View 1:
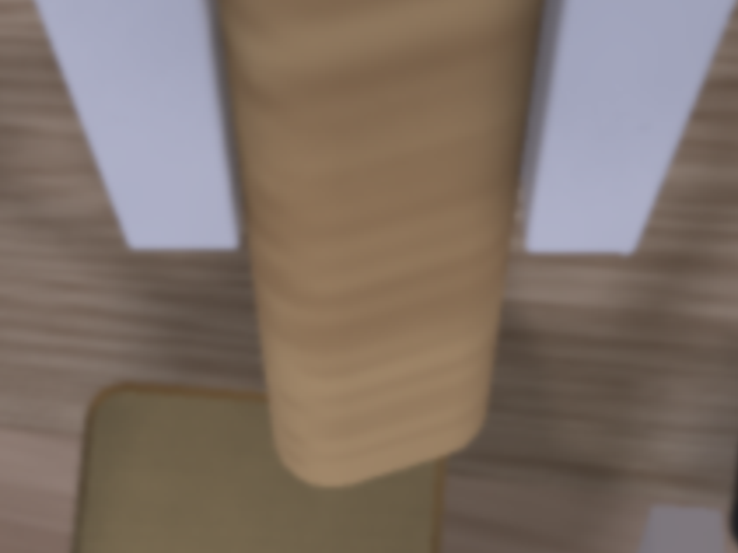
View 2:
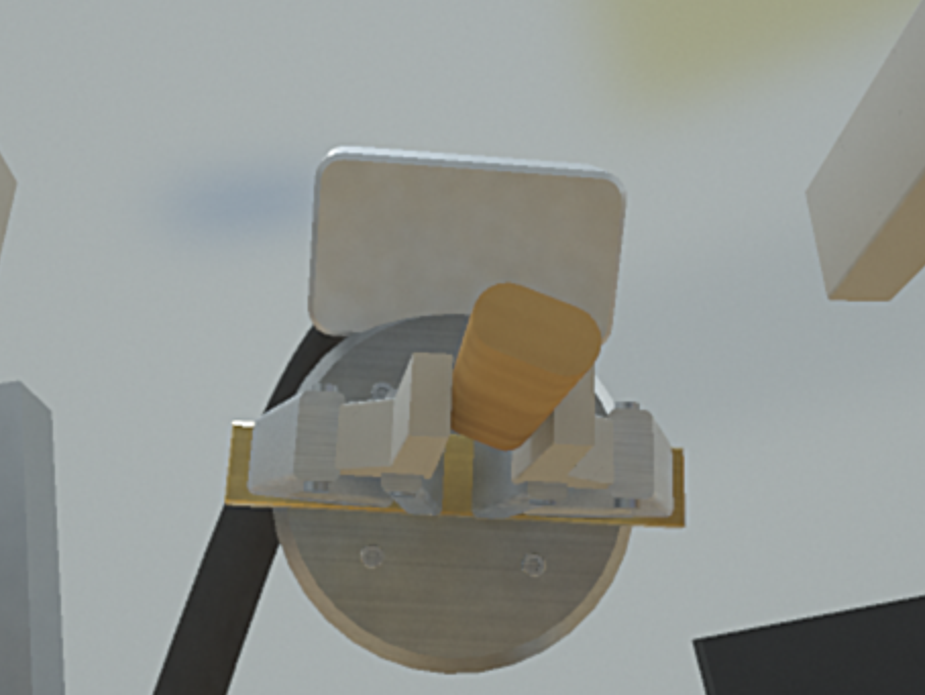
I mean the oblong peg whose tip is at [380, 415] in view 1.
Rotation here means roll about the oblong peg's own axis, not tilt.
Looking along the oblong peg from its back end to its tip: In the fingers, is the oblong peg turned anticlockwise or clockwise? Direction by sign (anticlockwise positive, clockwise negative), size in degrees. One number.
19
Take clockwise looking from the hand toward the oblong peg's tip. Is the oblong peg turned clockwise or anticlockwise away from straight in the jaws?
Anticlockwise
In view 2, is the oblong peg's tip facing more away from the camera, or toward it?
Toward
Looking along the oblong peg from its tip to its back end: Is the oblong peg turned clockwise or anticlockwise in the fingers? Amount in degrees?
Clockwise, 19°
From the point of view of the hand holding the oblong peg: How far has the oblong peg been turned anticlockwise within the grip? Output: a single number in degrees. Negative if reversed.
19
